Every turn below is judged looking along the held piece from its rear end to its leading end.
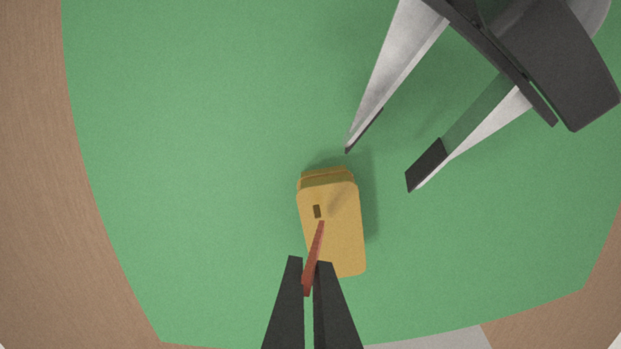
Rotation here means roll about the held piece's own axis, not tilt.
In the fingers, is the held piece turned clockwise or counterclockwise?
Counterclockwise
